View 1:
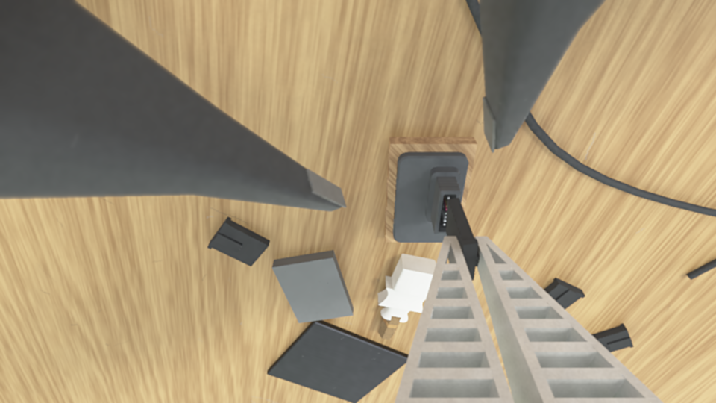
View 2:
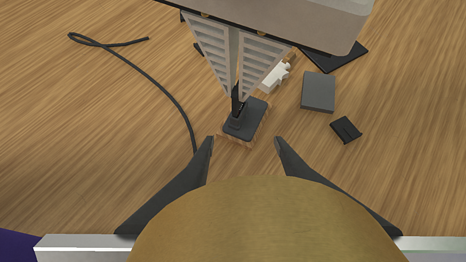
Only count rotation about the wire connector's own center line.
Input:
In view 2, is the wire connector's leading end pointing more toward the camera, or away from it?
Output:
Away

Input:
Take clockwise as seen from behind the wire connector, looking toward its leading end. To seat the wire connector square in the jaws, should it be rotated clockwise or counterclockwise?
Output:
Clockwise

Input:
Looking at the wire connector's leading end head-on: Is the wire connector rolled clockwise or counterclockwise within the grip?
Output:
Clockwise

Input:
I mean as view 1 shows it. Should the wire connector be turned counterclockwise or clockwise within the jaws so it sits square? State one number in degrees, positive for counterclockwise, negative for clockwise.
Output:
-6
